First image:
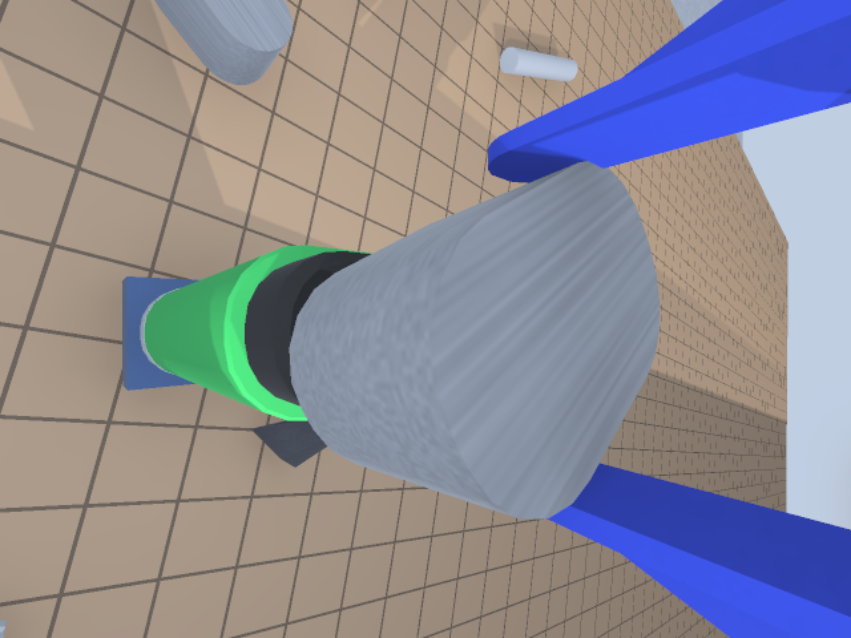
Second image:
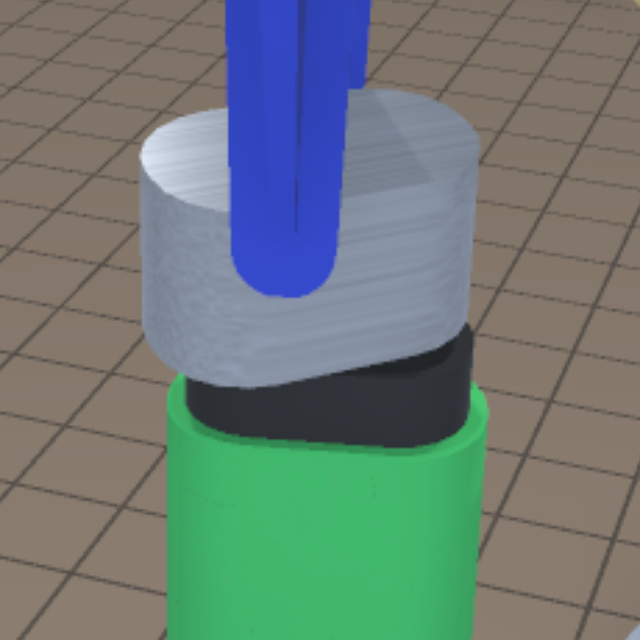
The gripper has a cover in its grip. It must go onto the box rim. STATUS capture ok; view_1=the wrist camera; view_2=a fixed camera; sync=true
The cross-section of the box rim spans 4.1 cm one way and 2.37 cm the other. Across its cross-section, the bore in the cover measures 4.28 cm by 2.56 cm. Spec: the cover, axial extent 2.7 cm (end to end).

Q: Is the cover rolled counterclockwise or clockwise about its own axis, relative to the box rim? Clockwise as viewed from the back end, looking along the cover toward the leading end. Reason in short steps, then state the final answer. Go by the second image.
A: Across its leading end, its midline runs from [149, 347] to [455, 286]
Matched to the box rim, that would run from [144, 304] to [471, 328]
So it's rolled about 28° counterclockwise
So: Counterclockwise

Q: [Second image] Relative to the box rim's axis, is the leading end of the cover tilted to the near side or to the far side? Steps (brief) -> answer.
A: Leading end at [307, 316]
10 mm back along its center line: [309, 255]
If it were straight, that would be at [309, 253]
The difference has a component of 2.4 px to the near side
At about 3.23 px/mm, that's 2.4 / 3.23 = 0.7 mm
Its back end leans asin(0.7 / 10) = 4° that way, so its leading end points to the far side
So: Far side

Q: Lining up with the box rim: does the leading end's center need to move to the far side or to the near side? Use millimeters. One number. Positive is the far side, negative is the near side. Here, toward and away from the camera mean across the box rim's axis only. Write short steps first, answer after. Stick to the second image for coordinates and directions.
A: The second image: leading end at [307, 316], box rim at [330, 332]
The first image: leading end at [424, 330], box rim at [399, 331]
Let g be the gap along the axis, d the offset away from the second image's camera, and s the offset to the right in the second image
s ≈ -3.3 mm
In the second image it looks 2.2 mm out along the axis: 0.88 g + 0.48 d = 2.2
In the first image it looks 0.0 mm across the axis (down is positive): 0.99 d + 0.1 s = 0.0
Solving: g = 2.3 mm, d = 0.3 mm
So: -0.3

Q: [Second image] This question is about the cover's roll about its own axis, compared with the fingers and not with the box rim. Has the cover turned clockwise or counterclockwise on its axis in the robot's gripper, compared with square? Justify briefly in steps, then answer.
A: Across its leading end, its midline runs from [149, 347] to [455, 286]
Square in the fingers, that would run from [144, 304] to [471, 328]
So it's rolled about 28° counterclockwise
So: Counterclockwise
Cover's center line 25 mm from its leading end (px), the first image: [565, 314]
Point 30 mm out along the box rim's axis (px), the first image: [573, 330]
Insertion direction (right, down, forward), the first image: [-0.66, 0.02, 0.75]
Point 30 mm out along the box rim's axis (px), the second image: [336, 139]
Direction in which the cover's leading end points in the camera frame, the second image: [-0.04, 0.89, 0.46]
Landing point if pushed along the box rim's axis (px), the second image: [306, 330]
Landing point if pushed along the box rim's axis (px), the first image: [415, 330]

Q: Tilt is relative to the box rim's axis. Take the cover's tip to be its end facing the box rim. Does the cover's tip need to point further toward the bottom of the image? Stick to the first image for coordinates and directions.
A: No

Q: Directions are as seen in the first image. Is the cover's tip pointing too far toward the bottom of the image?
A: Yes
